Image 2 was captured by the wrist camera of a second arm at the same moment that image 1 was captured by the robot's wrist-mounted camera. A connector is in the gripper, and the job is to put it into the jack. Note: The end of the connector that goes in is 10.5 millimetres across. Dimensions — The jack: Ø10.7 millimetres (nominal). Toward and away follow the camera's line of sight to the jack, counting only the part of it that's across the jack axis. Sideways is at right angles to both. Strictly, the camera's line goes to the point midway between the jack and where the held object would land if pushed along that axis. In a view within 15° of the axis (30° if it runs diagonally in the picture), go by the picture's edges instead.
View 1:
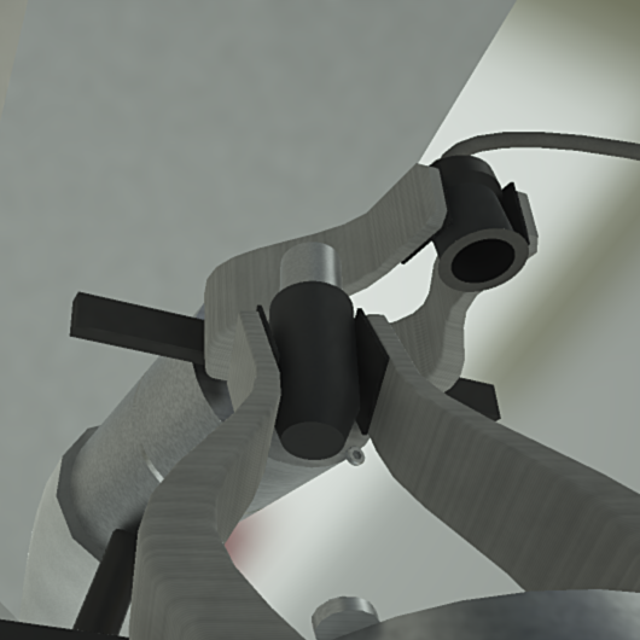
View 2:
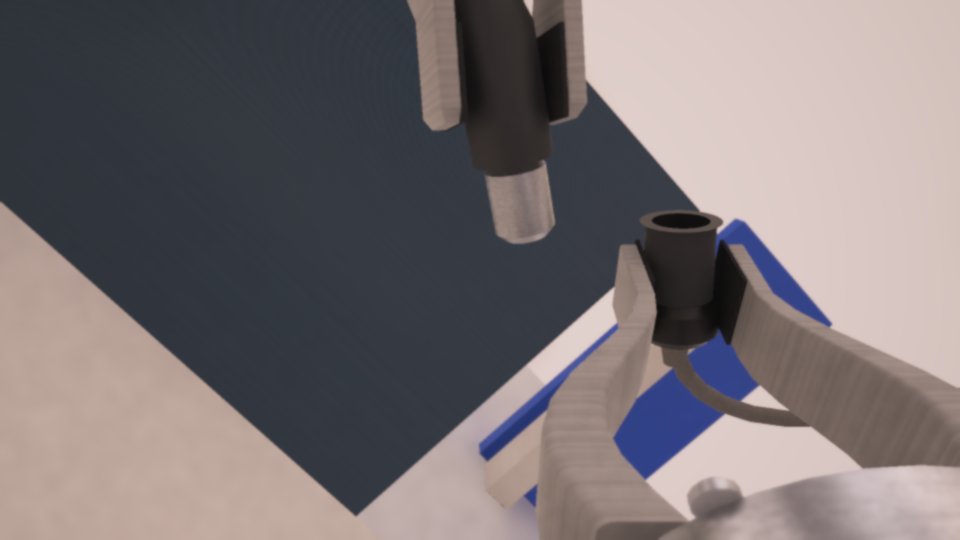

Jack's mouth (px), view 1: (482, 261)
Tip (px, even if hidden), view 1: (310, 259)
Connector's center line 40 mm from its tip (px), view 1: (312, 430)
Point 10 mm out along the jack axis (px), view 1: (499, 299)
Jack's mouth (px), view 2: (680, 220)
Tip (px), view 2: (526, 235)
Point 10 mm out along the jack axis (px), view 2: (683, 168)
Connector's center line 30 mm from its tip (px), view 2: (496, 61)
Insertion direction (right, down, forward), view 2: [0.06, 0.94, 0.34]
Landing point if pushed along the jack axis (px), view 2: (526, 243)
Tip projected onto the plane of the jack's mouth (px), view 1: (309, 253)

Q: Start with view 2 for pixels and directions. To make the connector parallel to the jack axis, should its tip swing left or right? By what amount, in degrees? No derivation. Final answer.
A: Left, 7°

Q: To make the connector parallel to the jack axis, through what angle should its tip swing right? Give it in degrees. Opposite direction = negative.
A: -7

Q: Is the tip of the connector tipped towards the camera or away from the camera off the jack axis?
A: Away

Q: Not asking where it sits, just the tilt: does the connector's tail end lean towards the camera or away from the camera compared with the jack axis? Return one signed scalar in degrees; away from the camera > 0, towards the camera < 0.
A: -3

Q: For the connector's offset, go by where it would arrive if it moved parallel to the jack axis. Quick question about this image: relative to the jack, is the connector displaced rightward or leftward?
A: It's displaced leftward.

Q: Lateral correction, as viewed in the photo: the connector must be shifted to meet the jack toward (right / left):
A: Right

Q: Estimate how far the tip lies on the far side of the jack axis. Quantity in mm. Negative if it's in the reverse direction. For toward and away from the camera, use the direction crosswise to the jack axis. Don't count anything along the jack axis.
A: -14

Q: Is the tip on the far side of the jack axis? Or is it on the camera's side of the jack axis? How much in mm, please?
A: Camera's side, 14 mm
